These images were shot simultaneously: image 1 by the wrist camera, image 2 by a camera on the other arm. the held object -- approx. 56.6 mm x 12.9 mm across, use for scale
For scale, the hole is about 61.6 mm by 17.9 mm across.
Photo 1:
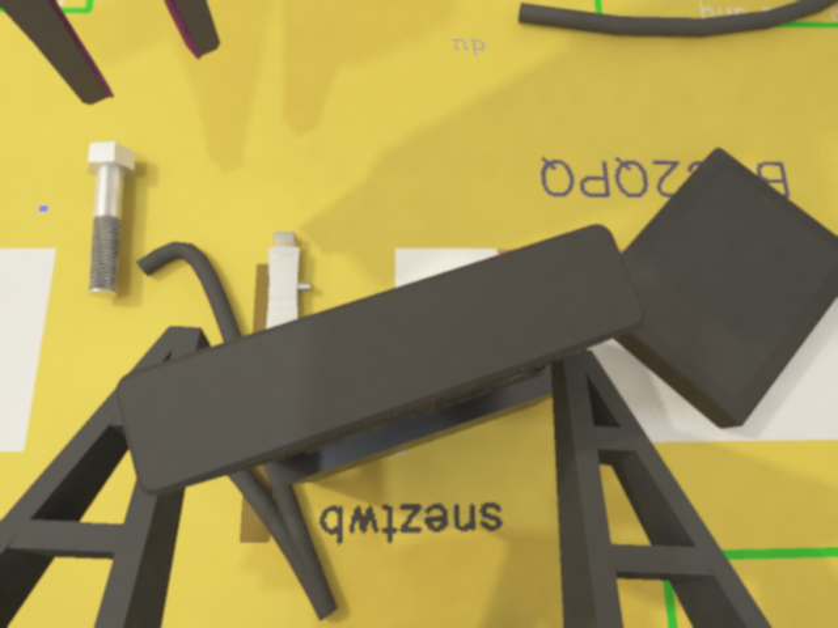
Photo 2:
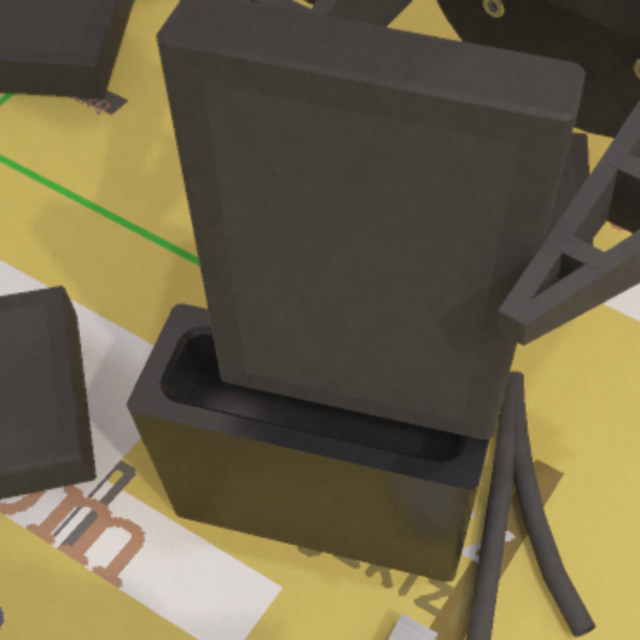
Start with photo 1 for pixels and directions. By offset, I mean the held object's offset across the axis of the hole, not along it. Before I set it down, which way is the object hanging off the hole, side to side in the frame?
Left

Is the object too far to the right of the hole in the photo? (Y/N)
N

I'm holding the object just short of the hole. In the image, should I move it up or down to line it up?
up

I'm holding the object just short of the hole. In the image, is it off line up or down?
down

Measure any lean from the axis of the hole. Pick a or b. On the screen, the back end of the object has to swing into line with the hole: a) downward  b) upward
b

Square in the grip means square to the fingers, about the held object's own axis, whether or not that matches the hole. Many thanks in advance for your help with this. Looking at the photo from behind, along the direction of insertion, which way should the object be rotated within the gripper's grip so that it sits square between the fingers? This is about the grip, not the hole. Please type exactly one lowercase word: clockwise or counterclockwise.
clockwise
